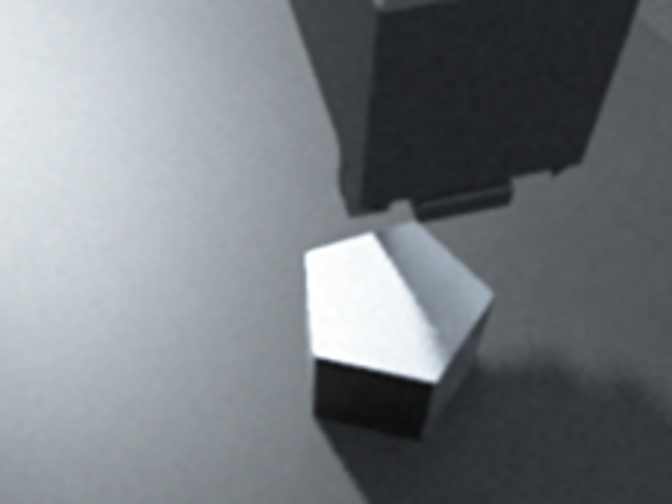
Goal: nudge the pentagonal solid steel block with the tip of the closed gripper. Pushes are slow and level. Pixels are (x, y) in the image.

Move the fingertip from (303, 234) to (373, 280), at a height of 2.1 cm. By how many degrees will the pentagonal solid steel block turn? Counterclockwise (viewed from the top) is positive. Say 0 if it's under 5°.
-7
